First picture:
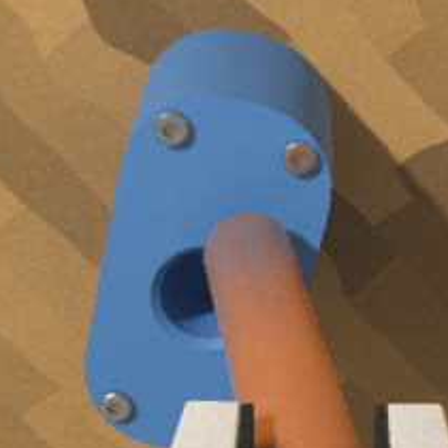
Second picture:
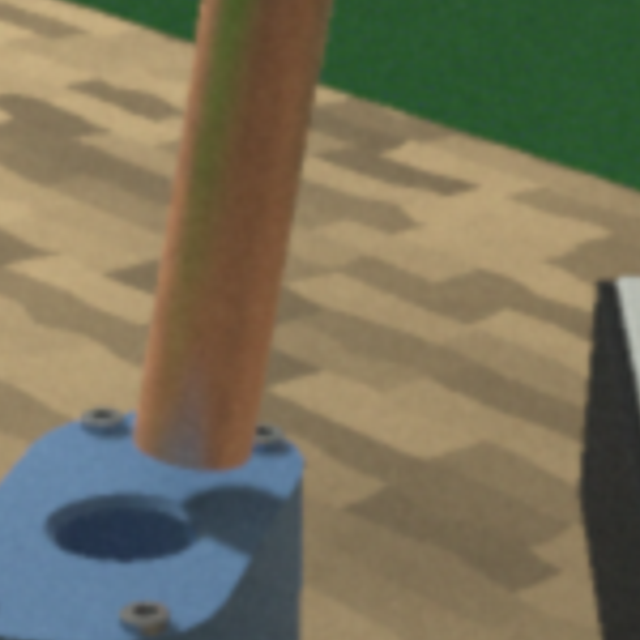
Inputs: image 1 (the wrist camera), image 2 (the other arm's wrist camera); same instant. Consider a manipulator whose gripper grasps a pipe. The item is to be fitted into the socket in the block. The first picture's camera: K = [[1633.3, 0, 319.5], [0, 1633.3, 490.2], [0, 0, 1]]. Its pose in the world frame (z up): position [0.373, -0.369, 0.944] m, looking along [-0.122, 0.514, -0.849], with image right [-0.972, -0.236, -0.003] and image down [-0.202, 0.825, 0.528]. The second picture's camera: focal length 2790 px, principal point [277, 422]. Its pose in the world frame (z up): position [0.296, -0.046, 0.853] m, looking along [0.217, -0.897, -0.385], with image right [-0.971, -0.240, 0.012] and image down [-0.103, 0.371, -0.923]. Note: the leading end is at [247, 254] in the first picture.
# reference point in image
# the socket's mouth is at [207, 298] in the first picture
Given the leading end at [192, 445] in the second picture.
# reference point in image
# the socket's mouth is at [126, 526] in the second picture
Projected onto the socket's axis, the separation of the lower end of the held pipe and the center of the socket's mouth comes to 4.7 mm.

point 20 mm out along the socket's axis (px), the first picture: [197, 367]
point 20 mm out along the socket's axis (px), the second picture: [124, 326]
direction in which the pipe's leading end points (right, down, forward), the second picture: [-0.17, 0.91, 0.38]
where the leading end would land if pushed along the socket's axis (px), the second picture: [192, 490]
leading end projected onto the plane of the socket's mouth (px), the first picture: [249, 239]

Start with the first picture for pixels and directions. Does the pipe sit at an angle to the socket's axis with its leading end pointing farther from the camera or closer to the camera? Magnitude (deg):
farther, 1 degree

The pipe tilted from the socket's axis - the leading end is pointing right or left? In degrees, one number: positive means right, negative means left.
-9

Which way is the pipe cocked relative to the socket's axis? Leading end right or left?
left

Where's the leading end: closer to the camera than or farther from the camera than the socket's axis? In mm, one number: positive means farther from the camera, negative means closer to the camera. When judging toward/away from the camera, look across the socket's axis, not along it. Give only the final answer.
-9

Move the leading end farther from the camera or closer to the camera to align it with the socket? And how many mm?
farther, 9 mm
